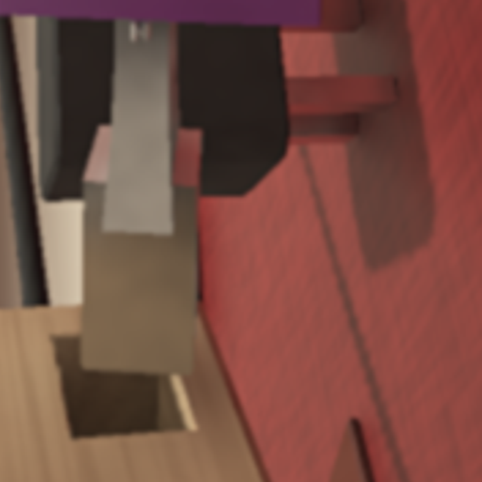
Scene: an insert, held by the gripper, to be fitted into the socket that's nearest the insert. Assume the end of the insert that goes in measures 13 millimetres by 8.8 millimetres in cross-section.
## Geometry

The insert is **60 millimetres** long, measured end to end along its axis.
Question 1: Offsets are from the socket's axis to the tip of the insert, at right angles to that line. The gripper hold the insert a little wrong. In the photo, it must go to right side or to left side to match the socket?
Left side
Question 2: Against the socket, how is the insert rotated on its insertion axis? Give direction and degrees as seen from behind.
Clockwise 14°
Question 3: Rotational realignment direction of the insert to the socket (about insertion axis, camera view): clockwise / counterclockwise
counterclockwise
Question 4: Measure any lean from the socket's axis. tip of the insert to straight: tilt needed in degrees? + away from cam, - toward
+6°
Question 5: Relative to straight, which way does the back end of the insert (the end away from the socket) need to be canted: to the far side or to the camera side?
Camera side
